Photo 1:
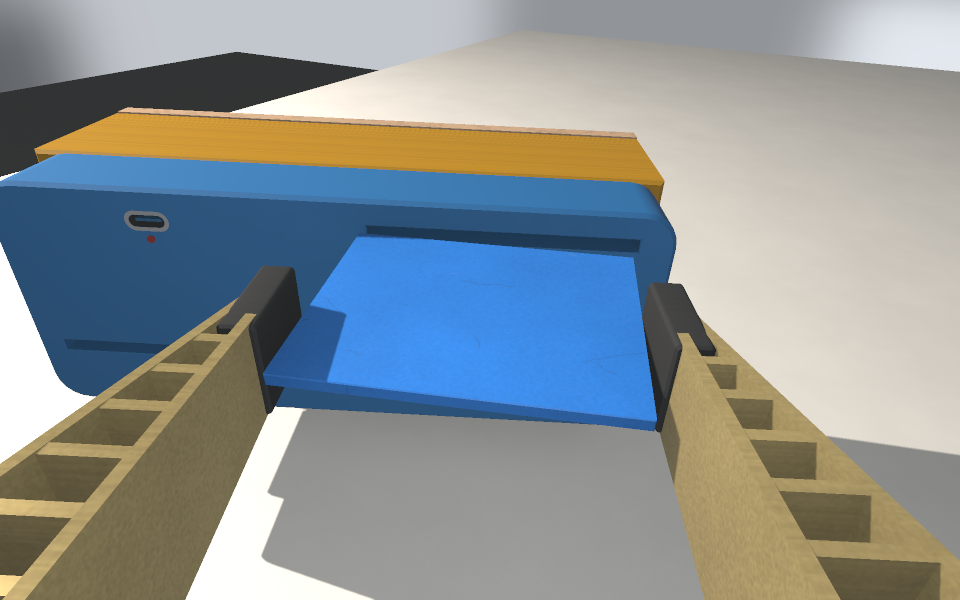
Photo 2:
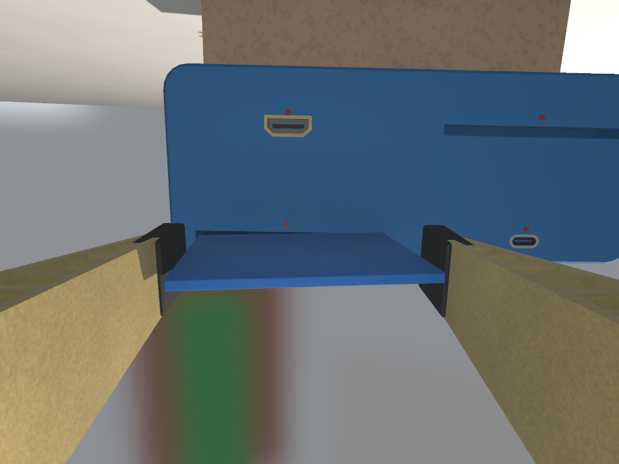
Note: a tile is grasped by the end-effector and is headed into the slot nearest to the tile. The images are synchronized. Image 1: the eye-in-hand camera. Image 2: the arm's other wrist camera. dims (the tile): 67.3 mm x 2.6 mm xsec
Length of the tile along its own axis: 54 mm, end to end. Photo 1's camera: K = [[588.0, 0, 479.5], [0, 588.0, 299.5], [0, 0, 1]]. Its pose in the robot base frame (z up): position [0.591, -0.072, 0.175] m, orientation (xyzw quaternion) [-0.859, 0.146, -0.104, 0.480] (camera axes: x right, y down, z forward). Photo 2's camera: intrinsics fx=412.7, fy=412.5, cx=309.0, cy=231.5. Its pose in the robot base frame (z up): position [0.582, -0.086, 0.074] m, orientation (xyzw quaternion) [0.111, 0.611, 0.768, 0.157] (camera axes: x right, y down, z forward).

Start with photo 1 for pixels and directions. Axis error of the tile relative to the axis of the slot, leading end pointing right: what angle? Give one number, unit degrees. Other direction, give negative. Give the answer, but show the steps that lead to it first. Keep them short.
Leading end at (492, 249)
50 mm back along its center line: (457, 385)
If it were straight, that would be at (487, 377)
The difference has a component of 30.0 px left
At about 5.74 px/mm, that's 30.0 / 5.74 = 5.2 mm
Its rear end leans asin(5.2 / 50) = 6° that way, so its leading end points right
=> 6
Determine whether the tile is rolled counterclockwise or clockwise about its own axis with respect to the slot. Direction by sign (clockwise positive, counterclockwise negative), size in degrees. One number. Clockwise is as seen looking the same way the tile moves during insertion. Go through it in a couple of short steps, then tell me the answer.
Across its leading end, its midline runs from (361, 237) to (631, 261)
Matched to the slot, that would run from (361, 236) to (630, 263)
So it's rolled about 1° counterclockwise
=> -1
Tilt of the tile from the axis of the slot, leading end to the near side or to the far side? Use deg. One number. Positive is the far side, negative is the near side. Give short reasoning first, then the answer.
If it were straight, the tile would be seen about 26° from end-on
It's seen about 29° from end-on
Its rear end leans 29 - 26 = 3° to the far side, so its leading end points to the near side
=> -3
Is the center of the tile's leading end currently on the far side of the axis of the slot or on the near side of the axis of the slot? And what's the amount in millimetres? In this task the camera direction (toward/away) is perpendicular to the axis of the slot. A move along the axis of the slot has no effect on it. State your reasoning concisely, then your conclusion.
Photo 1: leading end at (492, 249), slot at (502, 239)
Photo 2: leading end at (293, 237), slot at (286, 237)
Let g be the gap along the axis, d the offset away from photo 1's camera, and s the offset to the right in photo 1
s ≈ -2.4 mm
In photo 1 it looks 2.3 mm out along the axis: 0.43 g + 0.9 d + 0.02 s = 2.3
In photo 2 it looks -0.4 mm out along the axis: 0.25 g - 0.95 d + 0.18 s = -0.4
Solving: g = 3.6 mm, d = 0.9 mm
=> Far side, 0.9 mm
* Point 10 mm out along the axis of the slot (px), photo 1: (502, 258)
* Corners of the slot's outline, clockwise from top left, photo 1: (366, 226), (640, 240), (638, 253), (367, 239)
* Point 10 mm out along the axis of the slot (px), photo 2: (285, 243)
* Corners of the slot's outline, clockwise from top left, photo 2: (195, 230), (377, 234), (377, 243), (195, 239)
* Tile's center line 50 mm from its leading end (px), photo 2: (308, 276)
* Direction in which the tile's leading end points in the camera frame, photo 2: [-0.11, -0.18, 0.98]
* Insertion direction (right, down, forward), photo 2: [-0.01, -0.23, 0.97]
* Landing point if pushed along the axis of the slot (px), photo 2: (293, 234)
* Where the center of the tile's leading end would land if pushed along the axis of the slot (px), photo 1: (493, 242)
